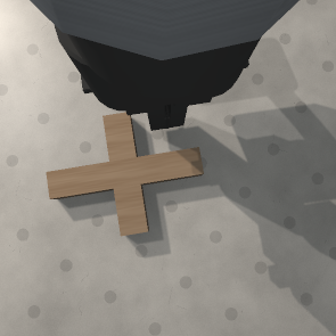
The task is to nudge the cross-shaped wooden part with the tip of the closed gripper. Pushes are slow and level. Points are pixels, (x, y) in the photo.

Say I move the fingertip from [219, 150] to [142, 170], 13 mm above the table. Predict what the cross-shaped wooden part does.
It slides along with almost no turn.
